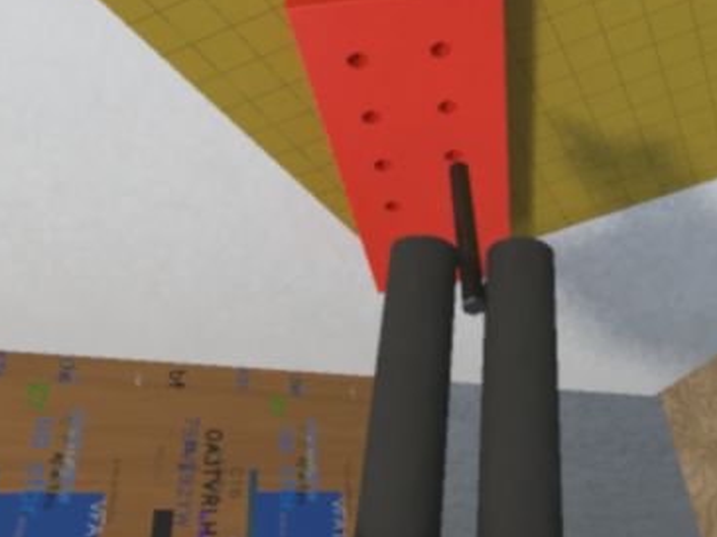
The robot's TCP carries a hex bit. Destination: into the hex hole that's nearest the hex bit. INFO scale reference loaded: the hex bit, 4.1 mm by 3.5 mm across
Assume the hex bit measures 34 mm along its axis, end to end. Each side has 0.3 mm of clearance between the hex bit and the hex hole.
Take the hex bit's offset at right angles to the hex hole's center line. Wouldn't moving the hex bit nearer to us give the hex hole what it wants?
Yes
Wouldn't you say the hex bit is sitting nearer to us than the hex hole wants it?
No
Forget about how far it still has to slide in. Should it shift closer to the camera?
Yes
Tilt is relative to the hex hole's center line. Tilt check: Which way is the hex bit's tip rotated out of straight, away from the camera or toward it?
The tip is rotated 15.8° away from the camera.
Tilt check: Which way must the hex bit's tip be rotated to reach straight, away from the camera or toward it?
The tip must be rotated 15.8° toward the camera.
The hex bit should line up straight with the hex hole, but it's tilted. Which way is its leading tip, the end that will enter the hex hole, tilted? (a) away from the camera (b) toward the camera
a
